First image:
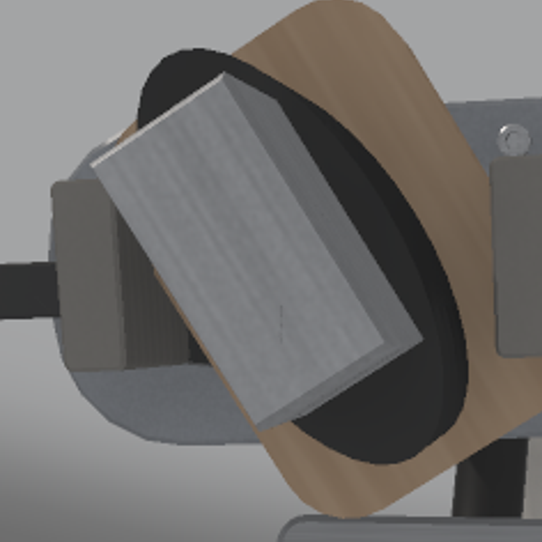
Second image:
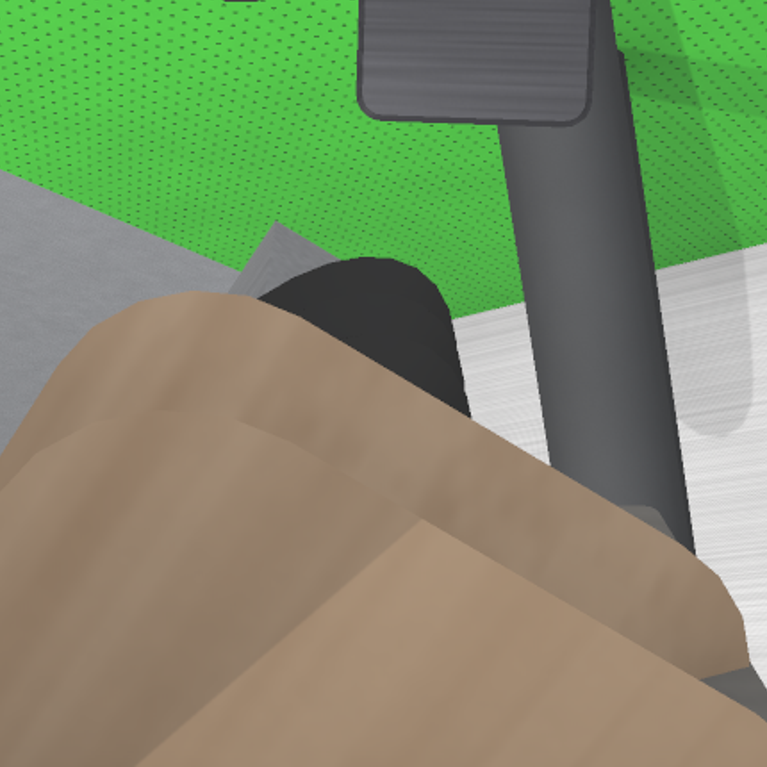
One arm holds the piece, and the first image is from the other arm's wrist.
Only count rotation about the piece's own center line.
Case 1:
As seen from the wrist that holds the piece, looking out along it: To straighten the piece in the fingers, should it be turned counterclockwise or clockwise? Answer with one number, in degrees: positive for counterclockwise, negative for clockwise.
30
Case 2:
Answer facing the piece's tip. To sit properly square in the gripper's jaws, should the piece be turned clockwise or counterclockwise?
Clockwise
